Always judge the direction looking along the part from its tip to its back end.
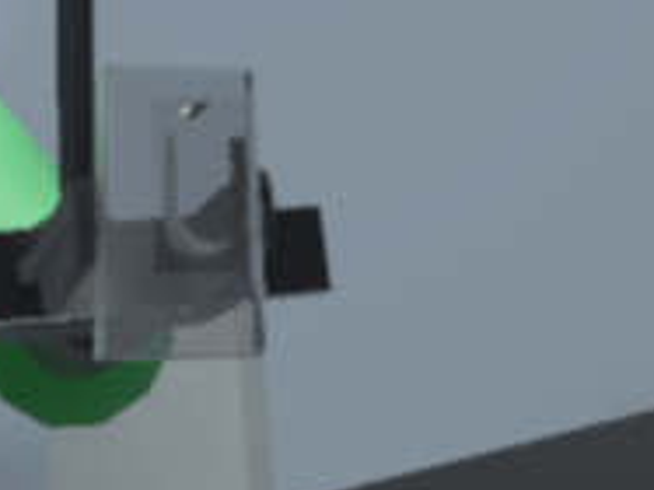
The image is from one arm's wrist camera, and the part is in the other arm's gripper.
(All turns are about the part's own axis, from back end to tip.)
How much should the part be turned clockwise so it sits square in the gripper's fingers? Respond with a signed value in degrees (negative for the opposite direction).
-5
